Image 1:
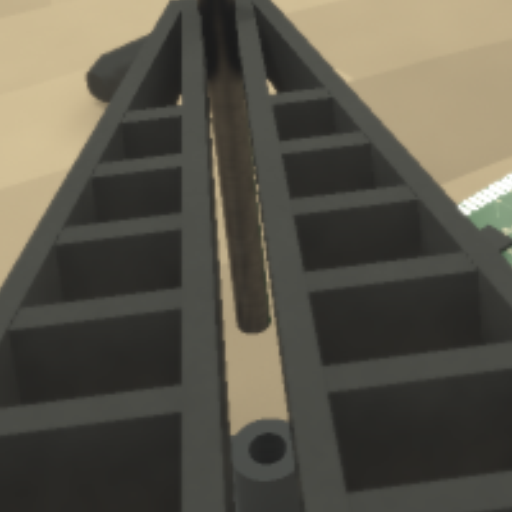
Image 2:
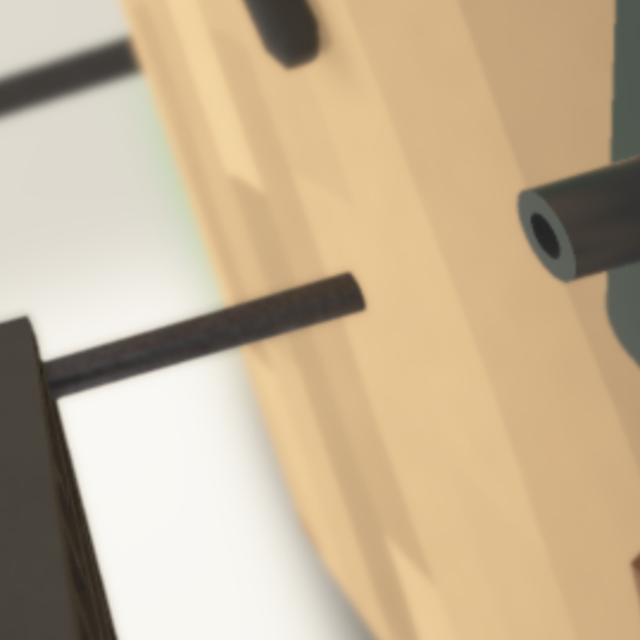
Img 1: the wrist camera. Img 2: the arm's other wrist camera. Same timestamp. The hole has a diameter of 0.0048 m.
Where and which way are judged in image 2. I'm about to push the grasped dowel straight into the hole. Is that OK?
Yes. It's lined up and straight, so slide it straight in.
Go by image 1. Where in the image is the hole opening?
(267, 448)
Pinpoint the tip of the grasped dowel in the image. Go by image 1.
(253, 321)
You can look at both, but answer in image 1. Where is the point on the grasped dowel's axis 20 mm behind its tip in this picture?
(236, 173)
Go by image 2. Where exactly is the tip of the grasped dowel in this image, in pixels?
(356, 290)
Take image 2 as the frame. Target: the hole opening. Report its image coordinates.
(545, 235)
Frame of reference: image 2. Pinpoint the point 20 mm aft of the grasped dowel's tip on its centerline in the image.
(162, 347)
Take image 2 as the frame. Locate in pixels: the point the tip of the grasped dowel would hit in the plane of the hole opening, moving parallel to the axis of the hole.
(546, 235)
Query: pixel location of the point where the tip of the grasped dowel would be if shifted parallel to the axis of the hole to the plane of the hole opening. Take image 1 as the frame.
(268, 449)
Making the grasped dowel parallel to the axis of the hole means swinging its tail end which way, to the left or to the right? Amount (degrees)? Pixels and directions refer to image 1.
0°
